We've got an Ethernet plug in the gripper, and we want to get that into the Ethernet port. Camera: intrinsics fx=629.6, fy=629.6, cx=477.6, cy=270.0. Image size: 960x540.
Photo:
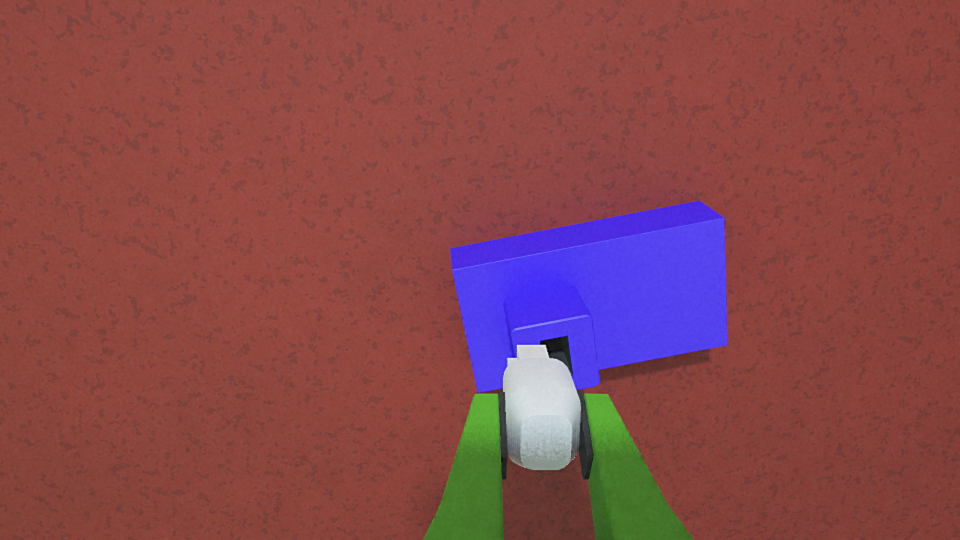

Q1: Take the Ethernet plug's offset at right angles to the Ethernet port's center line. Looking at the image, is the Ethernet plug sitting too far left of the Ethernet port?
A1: Yes
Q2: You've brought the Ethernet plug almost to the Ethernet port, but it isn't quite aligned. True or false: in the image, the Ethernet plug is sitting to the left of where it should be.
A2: True
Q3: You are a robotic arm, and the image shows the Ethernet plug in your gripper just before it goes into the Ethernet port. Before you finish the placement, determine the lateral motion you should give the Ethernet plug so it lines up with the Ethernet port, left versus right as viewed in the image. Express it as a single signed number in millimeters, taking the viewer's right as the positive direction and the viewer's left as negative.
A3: +6.8 mm
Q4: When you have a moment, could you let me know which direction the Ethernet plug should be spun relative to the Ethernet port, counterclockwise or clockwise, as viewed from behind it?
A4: Counterclockwise
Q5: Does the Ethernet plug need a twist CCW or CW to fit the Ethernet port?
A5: It needs a 10° twist CCW.
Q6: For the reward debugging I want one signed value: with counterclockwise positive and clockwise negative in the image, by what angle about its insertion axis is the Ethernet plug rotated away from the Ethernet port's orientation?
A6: -10°
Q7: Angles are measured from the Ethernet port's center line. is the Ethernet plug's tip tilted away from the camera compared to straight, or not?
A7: yes
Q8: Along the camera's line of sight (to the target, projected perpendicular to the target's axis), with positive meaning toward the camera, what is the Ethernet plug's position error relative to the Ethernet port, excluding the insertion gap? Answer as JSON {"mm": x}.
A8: {"mm": 6.3}
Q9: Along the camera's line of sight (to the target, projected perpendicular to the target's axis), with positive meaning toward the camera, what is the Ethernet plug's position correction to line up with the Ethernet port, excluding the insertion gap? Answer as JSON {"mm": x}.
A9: {"mm": -6.3}
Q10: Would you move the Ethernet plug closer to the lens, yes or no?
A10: No
